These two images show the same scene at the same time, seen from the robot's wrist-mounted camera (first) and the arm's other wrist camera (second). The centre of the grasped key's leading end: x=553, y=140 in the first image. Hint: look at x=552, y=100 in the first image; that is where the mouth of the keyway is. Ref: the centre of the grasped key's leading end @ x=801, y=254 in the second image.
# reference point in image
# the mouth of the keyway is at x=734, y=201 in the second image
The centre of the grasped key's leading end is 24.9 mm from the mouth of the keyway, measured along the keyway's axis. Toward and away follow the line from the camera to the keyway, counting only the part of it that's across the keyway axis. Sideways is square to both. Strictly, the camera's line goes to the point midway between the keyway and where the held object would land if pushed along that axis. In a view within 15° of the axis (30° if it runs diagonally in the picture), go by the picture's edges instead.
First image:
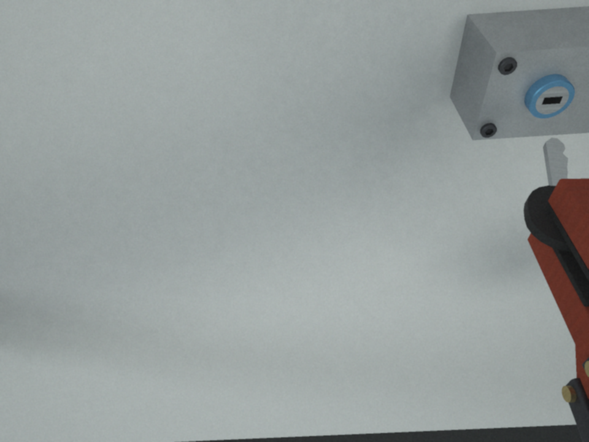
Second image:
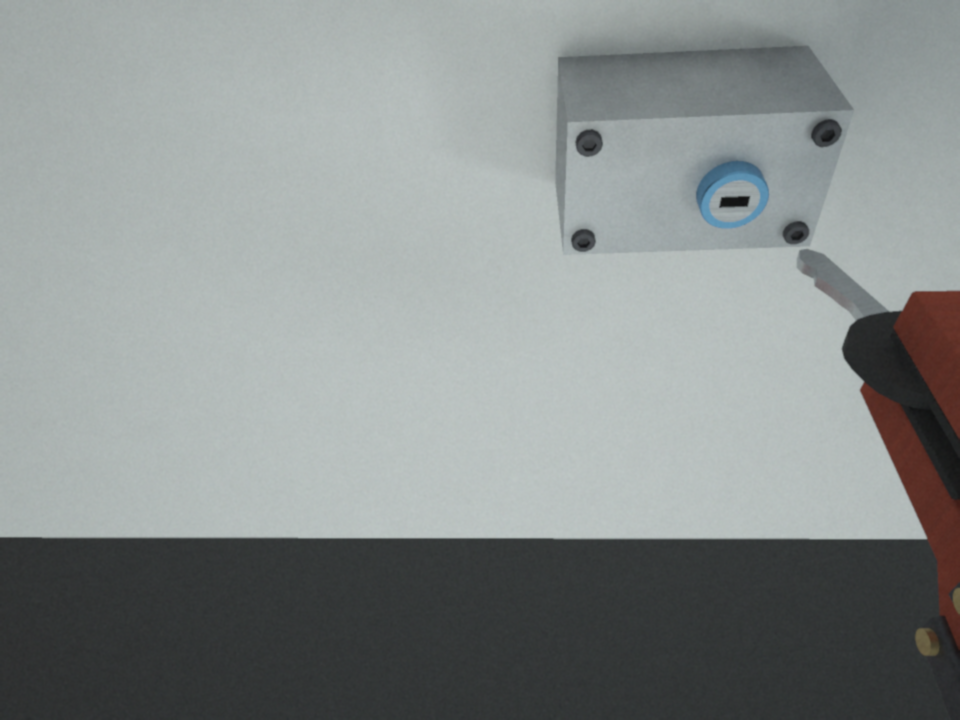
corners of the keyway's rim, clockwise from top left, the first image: x=544, y=97, x=562, y=96, x=559, y=103, x=541, y=104
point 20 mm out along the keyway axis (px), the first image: x=574, y=128
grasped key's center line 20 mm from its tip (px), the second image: x=855, y=302
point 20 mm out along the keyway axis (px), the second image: x=753, y=248
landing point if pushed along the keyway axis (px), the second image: x=773, y=195
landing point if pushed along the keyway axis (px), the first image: x=527, y=105
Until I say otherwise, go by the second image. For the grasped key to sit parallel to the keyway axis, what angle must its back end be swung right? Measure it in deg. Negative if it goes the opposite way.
-16
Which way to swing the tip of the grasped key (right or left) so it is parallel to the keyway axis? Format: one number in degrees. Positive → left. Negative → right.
-16
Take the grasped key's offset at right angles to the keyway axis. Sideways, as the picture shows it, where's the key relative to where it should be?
Too far right
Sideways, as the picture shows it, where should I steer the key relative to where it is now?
Further left
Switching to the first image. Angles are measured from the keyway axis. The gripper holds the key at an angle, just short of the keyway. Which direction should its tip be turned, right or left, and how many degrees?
Left, 14 degrees
